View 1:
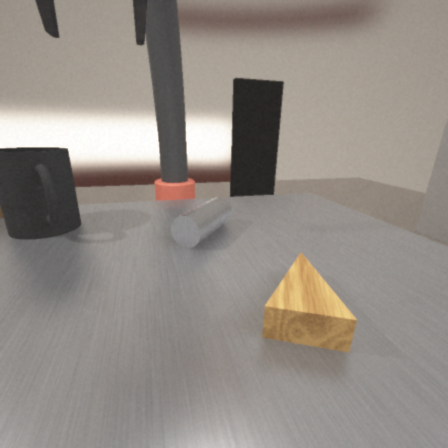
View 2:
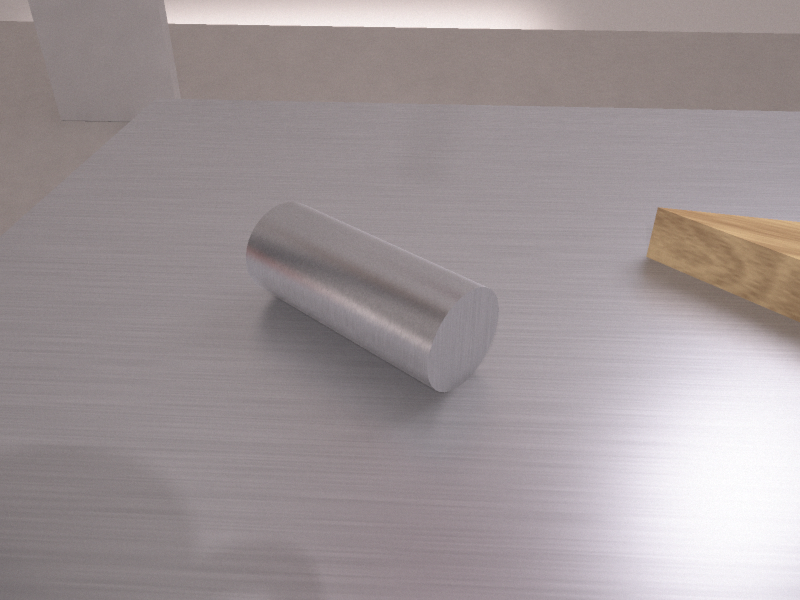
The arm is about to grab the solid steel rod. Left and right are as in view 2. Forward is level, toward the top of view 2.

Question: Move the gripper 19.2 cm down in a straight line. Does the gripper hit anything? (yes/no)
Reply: no
